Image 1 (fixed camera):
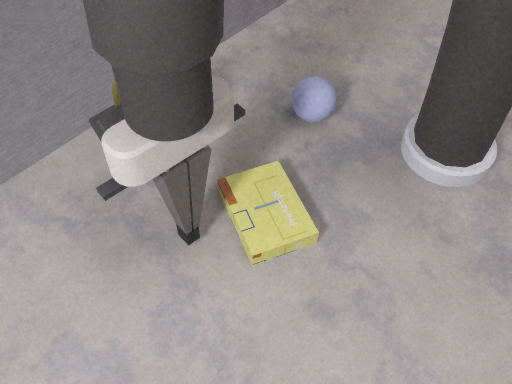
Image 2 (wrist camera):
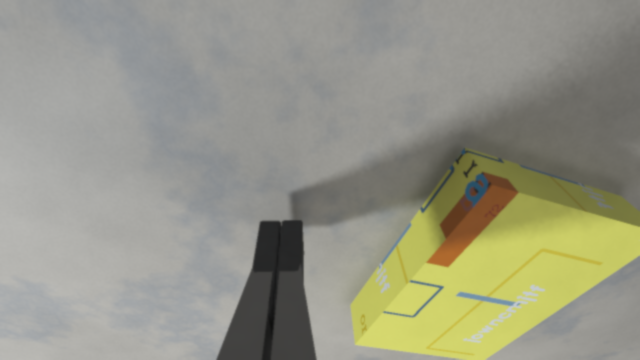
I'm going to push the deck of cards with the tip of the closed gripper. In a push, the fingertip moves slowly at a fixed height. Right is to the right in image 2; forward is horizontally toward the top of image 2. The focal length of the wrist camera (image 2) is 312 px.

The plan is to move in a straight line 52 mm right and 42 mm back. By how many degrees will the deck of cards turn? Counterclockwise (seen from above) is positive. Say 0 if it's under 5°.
29
